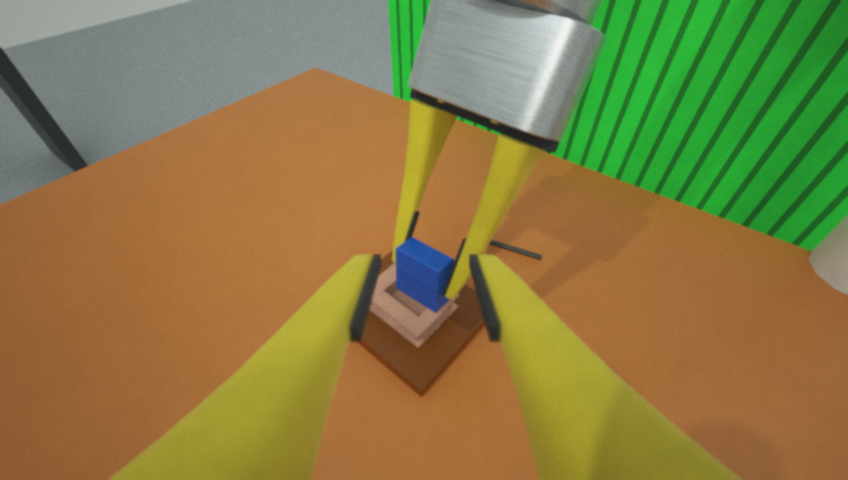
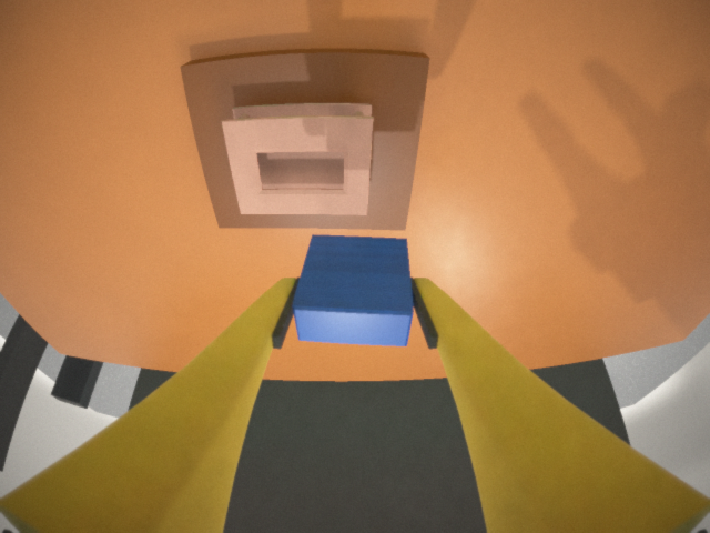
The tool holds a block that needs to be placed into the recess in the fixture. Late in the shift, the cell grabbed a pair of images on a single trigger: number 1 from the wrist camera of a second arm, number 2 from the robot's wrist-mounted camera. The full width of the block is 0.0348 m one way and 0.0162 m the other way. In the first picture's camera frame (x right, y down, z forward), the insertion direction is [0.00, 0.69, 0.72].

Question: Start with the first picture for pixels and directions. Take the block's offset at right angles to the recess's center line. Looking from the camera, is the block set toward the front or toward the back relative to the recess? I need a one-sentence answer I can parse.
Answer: It is set toward the front.
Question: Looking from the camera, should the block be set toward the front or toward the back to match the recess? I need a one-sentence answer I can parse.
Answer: It should be set toward the back.
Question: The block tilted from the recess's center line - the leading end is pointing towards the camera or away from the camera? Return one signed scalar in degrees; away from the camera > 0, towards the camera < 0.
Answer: -7
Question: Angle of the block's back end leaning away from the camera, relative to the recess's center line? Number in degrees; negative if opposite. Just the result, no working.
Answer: 7
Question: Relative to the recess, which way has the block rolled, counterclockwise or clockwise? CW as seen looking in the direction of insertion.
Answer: Counterclockwise
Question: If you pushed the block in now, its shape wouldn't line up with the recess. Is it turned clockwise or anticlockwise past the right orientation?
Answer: It's turned anticlockwise past it.
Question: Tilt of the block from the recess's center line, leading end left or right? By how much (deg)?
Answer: Left, 2°
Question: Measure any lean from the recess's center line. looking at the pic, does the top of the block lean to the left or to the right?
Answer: right
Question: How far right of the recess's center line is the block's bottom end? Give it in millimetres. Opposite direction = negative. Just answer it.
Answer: 10
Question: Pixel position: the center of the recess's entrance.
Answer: [409, 294]
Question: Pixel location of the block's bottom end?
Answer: [422, 294]
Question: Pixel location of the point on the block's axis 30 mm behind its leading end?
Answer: [424, 262]
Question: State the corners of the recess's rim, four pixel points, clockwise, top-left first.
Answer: [383, 289], [400, 275], [435, 299], [418, 315]
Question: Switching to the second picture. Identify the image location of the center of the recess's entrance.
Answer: [300, 172]
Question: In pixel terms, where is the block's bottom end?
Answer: [359, 252]
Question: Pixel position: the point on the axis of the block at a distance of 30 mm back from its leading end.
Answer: [353, 310]
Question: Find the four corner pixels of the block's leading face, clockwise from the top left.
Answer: [315, 235], [404, 238], [400, 269], [317, 265]
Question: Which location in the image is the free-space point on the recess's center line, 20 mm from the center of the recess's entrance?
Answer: [293, 198]
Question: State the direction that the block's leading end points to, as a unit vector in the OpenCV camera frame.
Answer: [0.07, -0.64, 0.77]
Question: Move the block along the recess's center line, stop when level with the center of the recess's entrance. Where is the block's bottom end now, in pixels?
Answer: [358, 197]
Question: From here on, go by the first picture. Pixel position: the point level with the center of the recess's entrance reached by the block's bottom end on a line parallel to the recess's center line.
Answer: [423, 323]
